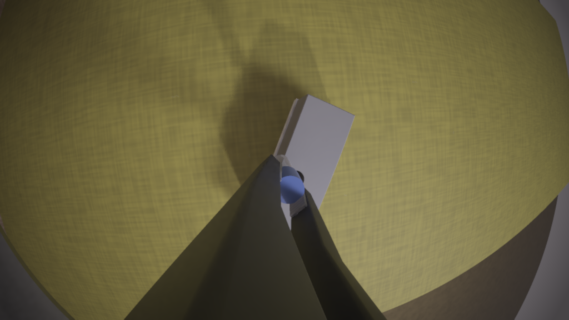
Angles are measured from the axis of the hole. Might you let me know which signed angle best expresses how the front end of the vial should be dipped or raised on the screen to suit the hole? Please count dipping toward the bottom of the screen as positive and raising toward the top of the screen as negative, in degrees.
+9°
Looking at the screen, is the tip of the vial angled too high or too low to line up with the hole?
Too high
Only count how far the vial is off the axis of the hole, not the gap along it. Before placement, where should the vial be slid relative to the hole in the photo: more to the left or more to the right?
It should be slid more to the right.
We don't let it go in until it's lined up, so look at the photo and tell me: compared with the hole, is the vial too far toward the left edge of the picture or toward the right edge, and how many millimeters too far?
Toward the left edge, 10 mm
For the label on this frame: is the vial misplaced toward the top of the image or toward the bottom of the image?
Top
